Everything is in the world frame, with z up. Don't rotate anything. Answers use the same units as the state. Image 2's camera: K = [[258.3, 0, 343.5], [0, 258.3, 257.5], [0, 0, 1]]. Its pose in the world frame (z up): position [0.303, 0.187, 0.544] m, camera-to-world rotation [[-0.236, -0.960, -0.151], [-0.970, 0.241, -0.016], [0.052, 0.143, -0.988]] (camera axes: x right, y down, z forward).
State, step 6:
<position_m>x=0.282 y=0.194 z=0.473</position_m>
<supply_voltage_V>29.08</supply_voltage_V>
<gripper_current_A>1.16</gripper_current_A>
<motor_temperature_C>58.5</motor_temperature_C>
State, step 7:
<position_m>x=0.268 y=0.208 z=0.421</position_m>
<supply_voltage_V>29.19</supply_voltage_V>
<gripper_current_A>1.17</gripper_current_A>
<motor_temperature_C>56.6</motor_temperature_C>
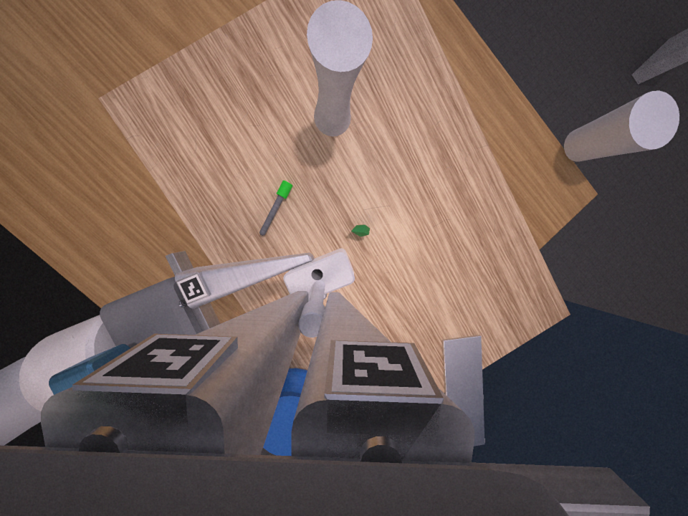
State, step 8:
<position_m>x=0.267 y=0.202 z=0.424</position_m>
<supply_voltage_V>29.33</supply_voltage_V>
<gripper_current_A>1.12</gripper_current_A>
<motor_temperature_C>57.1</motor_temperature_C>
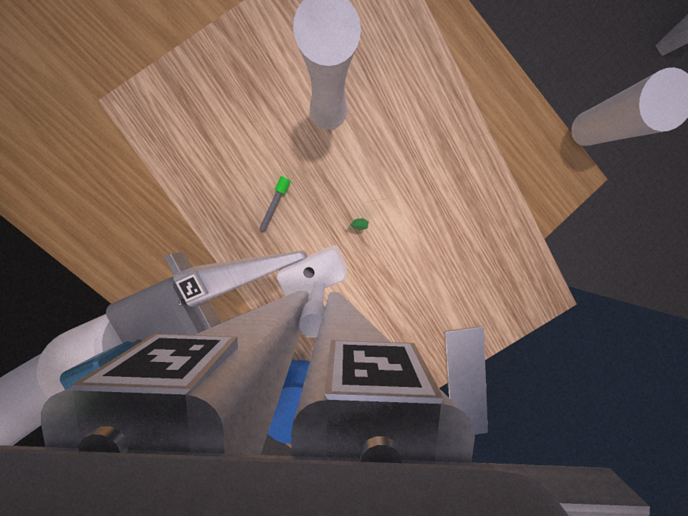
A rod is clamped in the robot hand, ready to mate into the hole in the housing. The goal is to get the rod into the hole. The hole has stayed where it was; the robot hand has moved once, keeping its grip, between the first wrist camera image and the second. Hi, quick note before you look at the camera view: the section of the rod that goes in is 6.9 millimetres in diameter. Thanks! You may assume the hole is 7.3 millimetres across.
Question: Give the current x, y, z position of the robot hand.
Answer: x=0.267 y=0.202 z=0.424
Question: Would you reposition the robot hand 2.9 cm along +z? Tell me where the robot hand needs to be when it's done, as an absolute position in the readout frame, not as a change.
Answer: x=0.267 y=0.202 z=0.453
